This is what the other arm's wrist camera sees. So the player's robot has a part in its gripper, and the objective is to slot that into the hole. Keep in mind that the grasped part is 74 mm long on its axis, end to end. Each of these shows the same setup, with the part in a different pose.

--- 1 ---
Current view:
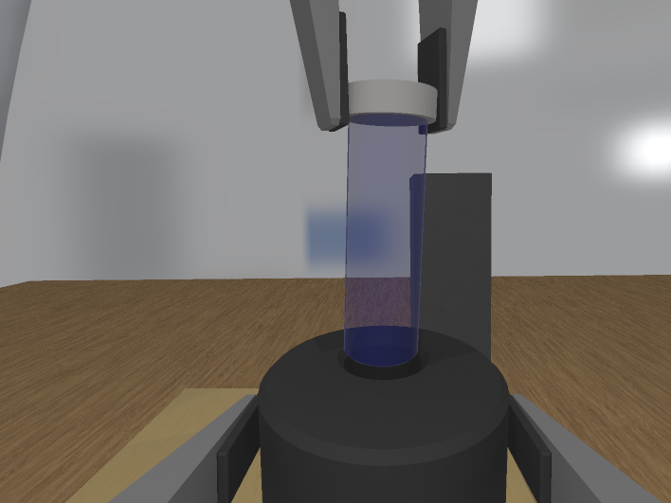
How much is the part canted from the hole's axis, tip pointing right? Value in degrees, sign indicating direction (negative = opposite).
-2
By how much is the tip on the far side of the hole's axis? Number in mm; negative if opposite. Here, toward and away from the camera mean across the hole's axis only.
-2.9
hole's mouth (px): (383, 355)
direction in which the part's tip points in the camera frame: [-0.03, 0.99, 0.12]

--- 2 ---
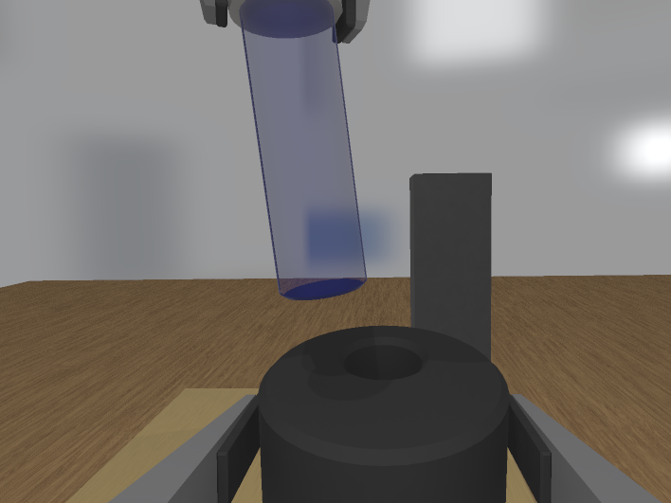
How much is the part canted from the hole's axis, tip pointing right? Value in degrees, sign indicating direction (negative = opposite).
6
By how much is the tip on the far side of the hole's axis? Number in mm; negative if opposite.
-16.9
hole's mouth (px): (383, 355)
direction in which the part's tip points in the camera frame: [0.12, 0.99, 0.07]

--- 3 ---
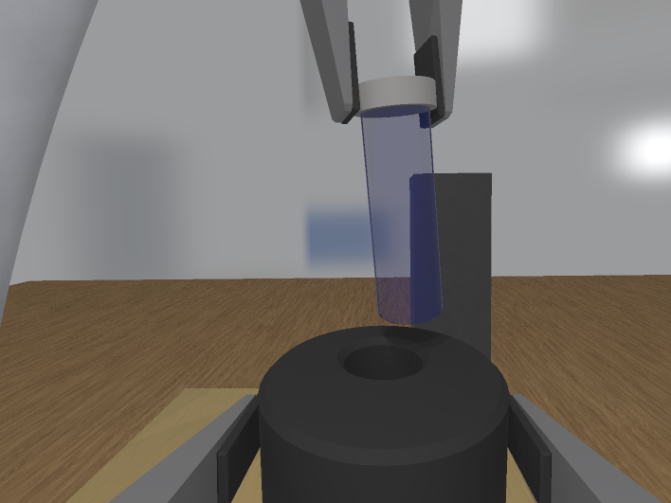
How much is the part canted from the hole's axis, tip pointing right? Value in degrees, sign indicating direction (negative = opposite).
4
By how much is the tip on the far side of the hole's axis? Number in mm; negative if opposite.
14.6
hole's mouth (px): (383, 355)
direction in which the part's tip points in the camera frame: [0.08, 0.99, 0.14]

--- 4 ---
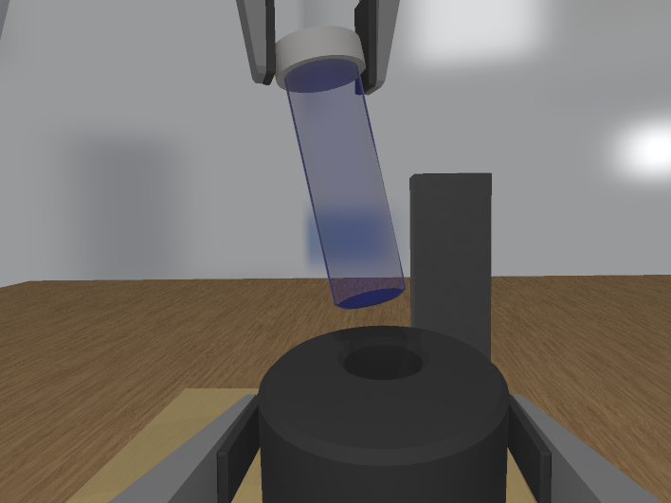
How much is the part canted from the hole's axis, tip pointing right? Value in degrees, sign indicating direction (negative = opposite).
12
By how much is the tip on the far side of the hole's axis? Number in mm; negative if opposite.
-1.4
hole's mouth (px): (383, 355)
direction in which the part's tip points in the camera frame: [0.21, 0.98, 0.02]

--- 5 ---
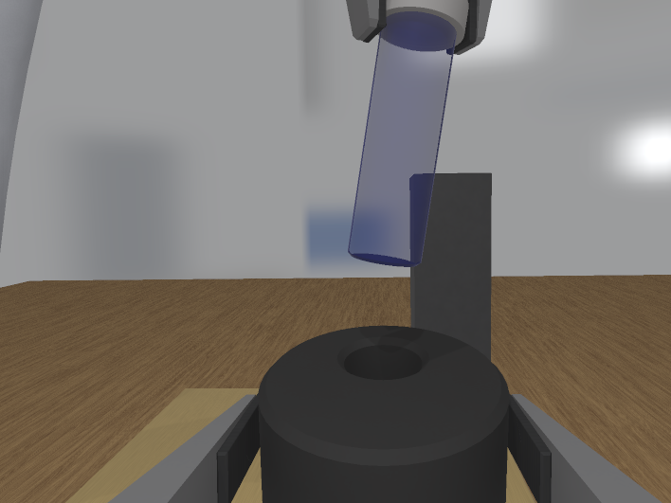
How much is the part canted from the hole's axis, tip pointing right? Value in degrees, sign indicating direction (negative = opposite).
-9
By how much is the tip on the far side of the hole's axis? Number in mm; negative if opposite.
-0.8
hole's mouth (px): (383, 355)
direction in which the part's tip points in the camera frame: [-0.15, 0.99, 0.04]

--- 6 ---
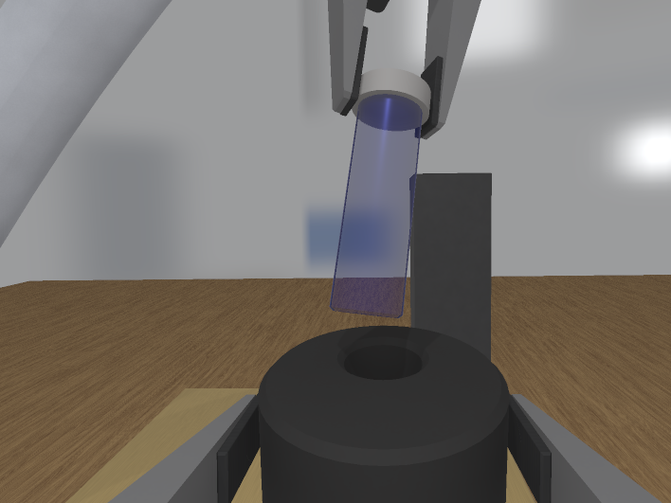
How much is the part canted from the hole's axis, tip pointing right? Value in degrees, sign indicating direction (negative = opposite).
-7
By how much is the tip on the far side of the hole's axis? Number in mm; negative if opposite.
-2.0
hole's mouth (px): (383, 355)
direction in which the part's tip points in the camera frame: [-0.11, 0.96, -0.24]

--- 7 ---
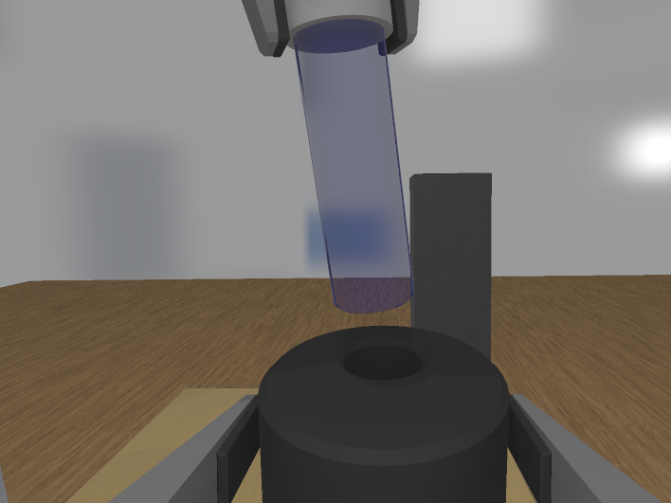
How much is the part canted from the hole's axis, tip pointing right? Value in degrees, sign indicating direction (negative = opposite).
7
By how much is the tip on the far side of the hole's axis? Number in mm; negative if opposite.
-11.2
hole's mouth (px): (383, 355)
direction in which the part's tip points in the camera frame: [0.12, 0.98, 0.16]

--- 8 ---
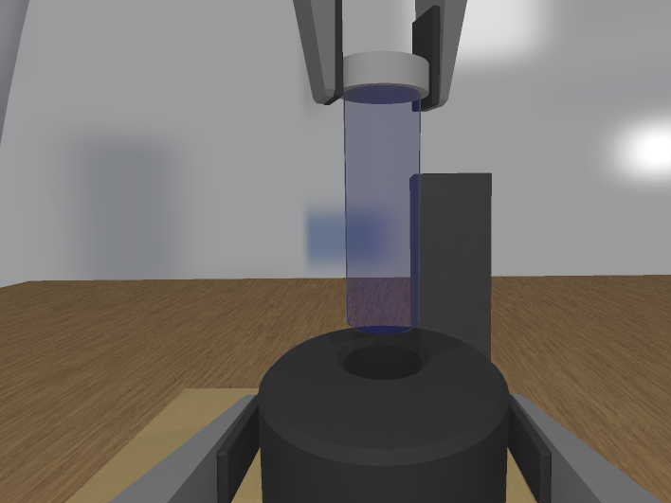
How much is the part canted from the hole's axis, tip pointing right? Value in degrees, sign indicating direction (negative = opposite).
0
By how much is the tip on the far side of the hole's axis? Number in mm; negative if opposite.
0.0
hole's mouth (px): (383, 355)
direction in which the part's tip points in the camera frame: [0.00, 0.99, 0.11]
